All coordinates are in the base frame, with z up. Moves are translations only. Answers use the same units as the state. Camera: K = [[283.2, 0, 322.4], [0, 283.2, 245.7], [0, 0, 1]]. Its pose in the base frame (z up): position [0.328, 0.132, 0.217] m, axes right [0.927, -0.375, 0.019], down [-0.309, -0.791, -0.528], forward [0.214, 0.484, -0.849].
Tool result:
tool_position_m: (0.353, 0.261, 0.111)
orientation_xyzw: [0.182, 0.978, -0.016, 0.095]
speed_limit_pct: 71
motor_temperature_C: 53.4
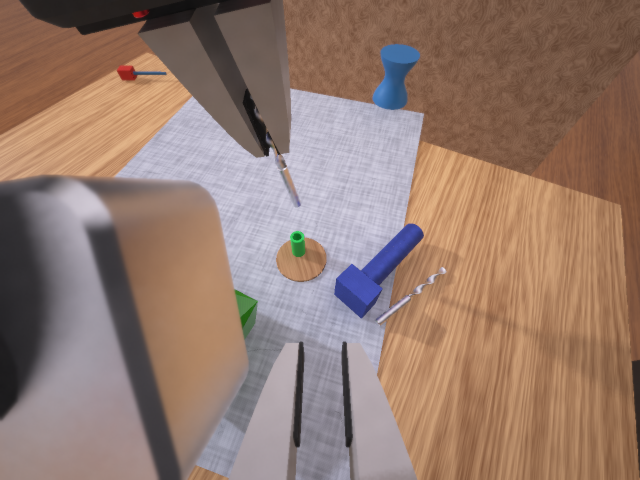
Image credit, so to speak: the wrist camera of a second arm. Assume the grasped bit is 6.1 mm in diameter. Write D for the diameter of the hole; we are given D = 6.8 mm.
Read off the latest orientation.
[0.182, 0.978, -0.016, 0.095]
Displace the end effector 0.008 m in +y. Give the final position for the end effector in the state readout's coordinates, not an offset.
(0.353, 0.269, 0.111)
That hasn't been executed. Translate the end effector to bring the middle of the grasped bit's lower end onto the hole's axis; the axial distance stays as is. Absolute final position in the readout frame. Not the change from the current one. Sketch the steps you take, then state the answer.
Now at (0.353, 0.261, 0.111)
Move by (-0.003, 0.000, 0.000)
x: 0.353 - 0.003 = 0.350
y: 0.261 + 0.000 = 0.261
z: 0.111 + 0.000 = 0.111
So: (0.350, 0.261, 0.111)
